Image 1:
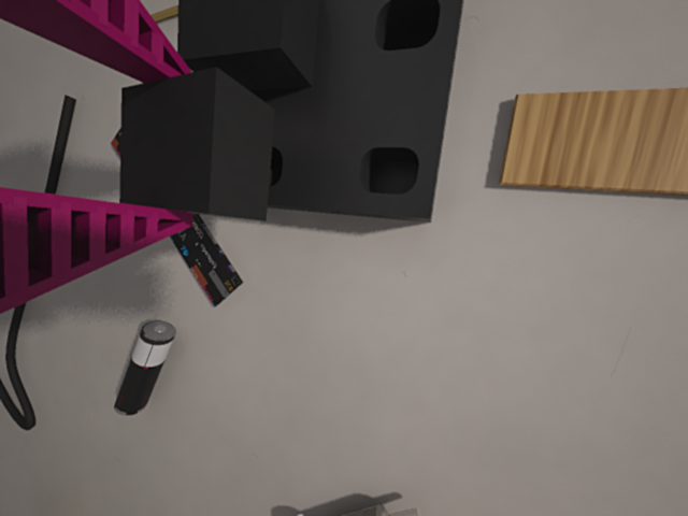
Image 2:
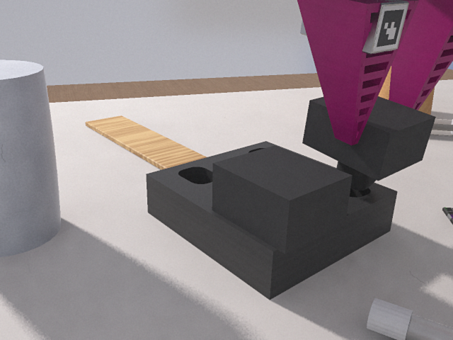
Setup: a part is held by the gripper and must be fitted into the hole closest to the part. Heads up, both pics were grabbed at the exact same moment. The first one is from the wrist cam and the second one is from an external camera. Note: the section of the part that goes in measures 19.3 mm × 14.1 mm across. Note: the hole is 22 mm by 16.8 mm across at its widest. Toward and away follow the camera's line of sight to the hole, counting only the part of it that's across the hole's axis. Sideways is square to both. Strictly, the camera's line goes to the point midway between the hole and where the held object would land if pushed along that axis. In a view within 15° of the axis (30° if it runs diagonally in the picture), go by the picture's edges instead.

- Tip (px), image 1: [258, 178]
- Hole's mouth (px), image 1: [260, 166]
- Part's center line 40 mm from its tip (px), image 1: [161, 145]
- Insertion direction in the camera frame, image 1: [0.31, -0.09, 0.95]
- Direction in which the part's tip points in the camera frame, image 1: [0.41, -0.05, 0.91]
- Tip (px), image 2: [353, 183]
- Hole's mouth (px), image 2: [347, 187]
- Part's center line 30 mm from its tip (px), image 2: [366, 128]
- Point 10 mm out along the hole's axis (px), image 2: [349, 168]
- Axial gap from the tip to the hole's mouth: 1 mm
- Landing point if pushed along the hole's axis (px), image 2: [353, 184]
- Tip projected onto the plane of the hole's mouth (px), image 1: [260, 178]
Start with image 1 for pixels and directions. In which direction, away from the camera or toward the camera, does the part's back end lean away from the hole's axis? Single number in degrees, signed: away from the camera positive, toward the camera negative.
6
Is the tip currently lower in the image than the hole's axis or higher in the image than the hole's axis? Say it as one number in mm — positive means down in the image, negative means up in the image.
5
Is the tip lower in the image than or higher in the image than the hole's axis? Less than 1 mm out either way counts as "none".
Lower
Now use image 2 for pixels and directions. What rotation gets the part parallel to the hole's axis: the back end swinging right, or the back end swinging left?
Left
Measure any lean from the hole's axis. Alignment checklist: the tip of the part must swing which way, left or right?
right
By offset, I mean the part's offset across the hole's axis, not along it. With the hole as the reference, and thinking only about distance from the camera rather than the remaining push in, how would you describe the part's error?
Further from the camera than the target
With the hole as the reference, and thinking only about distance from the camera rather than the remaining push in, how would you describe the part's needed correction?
Closer to the camera
